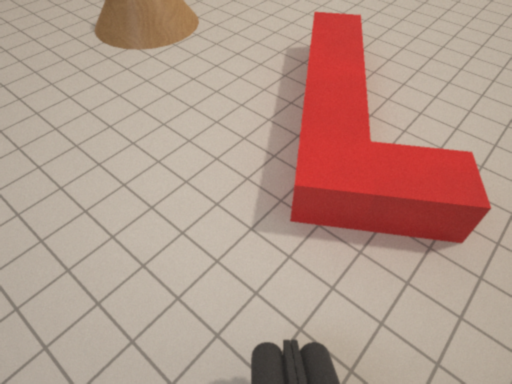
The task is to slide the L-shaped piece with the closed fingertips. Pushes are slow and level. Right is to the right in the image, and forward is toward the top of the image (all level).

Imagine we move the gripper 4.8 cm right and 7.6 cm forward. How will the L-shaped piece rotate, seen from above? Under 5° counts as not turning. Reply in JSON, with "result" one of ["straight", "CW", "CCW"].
{"result": "CCW"}

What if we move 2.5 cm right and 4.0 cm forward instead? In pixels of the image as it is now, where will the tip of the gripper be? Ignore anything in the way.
(353, 251)
